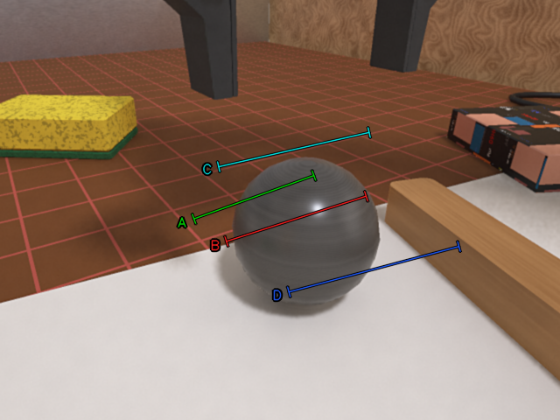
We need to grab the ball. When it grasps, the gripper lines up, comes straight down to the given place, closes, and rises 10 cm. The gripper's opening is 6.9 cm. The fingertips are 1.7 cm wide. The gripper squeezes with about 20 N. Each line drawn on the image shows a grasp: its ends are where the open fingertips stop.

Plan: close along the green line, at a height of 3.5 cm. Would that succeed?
No
